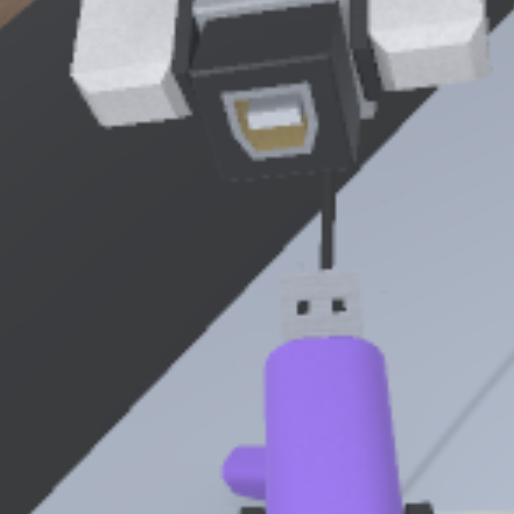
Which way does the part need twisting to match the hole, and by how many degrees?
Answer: Counterclockwise, 9°

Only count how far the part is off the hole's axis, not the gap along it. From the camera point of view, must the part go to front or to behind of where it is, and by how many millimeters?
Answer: To front, 3 mm

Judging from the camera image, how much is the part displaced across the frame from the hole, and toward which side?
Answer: 8 mm toward the right

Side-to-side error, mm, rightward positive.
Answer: 8 mm

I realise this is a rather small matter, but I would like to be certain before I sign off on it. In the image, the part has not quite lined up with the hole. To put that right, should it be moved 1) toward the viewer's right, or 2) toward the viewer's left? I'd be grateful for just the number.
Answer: 2

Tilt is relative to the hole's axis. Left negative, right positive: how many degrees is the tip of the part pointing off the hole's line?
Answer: -8°
